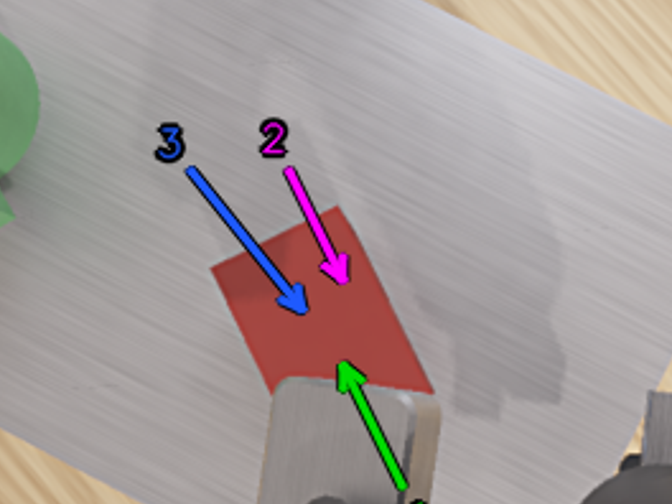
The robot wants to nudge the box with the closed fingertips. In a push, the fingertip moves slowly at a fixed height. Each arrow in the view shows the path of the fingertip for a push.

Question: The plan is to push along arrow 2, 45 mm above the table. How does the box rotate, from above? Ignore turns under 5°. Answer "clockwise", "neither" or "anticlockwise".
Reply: clockwise
